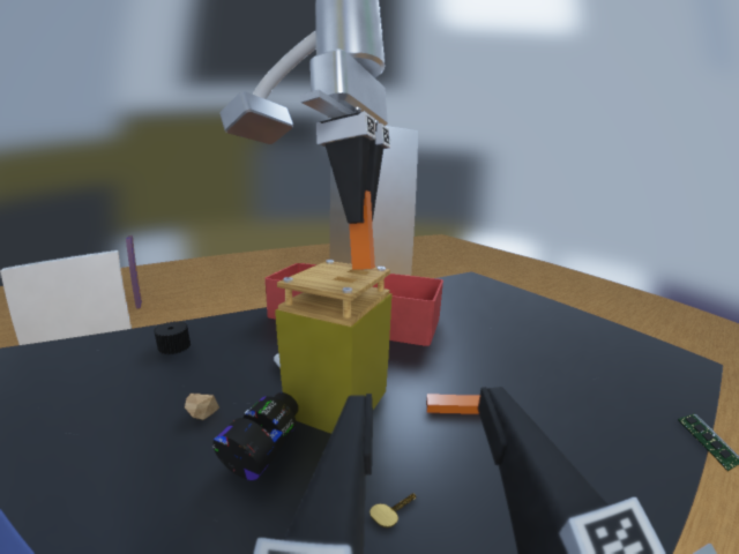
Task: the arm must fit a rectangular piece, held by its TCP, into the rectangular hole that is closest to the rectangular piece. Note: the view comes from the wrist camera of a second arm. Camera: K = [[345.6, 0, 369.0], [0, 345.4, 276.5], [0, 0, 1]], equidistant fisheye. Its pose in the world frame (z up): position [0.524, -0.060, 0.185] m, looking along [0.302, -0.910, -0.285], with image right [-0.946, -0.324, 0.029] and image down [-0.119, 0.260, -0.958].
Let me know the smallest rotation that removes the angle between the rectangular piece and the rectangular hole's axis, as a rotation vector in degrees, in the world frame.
[-8, -8, 0]
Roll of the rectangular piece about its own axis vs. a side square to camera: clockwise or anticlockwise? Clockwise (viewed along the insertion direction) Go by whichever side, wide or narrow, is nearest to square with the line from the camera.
clockwise
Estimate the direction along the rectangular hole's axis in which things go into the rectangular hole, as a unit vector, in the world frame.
[0.00, 0.00, -1.00]
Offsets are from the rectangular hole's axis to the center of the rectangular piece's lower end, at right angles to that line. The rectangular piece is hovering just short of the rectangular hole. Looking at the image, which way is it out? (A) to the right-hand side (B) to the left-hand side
A
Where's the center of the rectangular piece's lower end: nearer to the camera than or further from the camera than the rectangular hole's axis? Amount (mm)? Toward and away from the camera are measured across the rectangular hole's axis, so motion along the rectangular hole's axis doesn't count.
Can't tell exactly from this view: somewhere between 4.0 mm nearer and 10.0 mm further. I'd look again from closer, or from another side.
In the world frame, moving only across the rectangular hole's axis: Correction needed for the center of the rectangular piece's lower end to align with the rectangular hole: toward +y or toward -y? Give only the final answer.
+y
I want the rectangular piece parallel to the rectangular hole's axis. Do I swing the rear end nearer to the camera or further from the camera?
nearer
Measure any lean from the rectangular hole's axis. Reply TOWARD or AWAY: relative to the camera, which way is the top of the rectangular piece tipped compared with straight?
AWAY
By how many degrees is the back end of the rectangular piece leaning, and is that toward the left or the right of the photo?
5°, toward the left.
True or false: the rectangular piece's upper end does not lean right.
true
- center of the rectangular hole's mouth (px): (358, 271)
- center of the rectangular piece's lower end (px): (363, 268)
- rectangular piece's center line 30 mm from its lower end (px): (361, 228)
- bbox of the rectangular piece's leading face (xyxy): [352, 267, 375, 269]
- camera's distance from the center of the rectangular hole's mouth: 25.8 cm
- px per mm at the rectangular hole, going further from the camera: 0.4
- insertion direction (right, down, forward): [-0.03, 0.96, 0.28]
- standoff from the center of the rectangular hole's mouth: 1.8 mm
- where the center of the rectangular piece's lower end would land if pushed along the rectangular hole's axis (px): (363, 271)
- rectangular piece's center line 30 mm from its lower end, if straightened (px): (364, 229)
